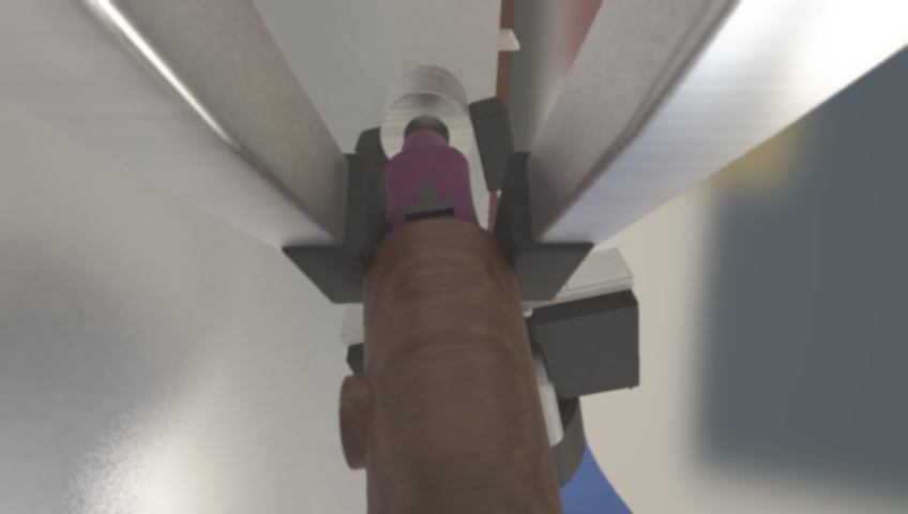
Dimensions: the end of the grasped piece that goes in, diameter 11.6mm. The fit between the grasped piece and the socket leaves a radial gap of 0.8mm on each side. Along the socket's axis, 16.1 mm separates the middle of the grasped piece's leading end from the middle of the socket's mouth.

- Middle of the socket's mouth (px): (426, 137)
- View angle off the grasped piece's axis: 25°
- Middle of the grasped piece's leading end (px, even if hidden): (424, 148)
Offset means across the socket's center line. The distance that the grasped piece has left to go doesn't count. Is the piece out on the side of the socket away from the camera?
No
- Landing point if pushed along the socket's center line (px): (425, 122)
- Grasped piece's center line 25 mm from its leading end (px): (430, 201)
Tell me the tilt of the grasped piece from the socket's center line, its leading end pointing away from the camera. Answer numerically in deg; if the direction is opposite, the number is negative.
1
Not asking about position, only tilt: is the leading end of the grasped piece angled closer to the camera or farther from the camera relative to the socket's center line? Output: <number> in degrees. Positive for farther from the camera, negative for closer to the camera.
1
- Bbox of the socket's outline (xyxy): [403, 115, 449, 159]
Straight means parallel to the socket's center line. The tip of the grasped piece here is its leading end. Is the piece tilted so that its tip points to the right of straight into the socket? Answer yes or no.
no
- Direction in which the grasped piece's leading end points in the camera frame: [-0.10, -0.62, 0.78]
